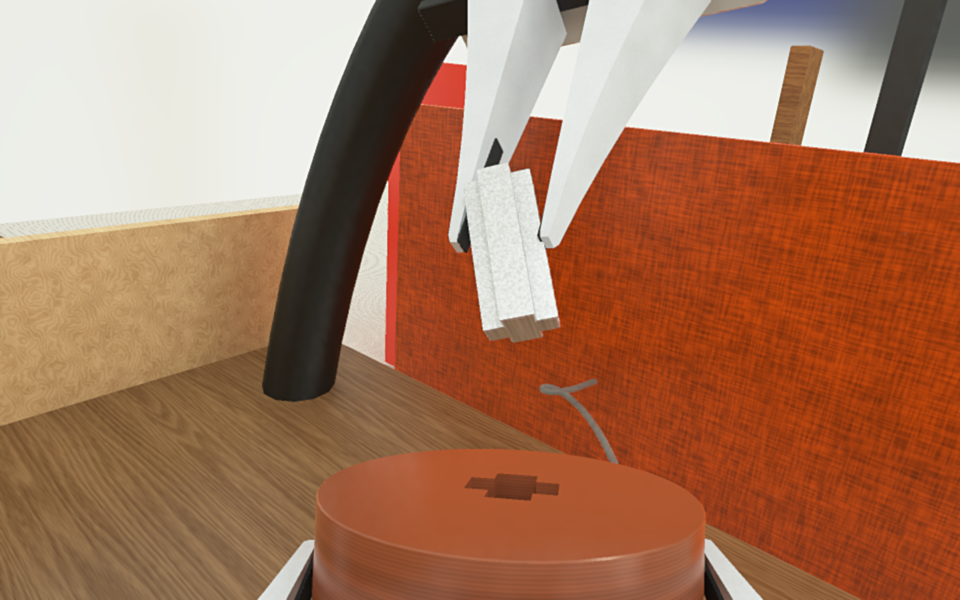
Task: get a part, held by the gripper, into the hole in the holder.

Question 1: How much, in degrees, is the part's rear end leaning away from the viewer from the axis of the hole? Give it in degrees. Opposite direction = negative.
20

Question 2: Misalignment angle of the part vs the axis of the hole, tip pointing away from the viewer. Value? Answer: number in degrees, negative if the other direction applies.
-20

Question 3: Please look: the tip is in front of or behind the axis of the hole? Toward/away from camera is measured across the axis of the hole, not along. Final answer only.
Behind

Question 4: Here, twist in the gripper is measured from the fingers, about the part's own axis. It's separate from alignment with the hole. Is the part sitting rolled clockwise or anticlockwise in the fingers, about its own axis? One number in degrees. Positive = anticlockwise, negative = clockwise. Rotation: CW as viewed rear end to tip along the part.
15

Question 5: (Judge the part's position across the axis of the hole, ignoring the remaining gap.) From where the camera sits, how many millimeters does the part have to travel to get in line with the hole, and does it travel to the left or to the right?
1 mm, to the left

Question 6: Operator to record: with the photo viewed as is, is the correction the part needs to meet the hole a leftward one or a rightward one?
Leftward

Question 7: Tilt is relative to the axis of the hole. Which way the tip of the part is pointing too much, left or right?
It points too much to the right.
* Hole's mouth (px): (512, 485)
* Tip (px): (522, 330)
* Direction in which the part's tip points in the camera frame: [0.13, 0.92, -0.37]
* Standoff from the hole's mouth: 31 mm
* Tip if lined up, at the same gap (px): (517, 331)
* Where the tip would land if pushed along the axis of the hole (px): (518, 460)
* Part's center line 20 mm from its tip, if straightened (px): (525, 247)
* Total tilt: 22°
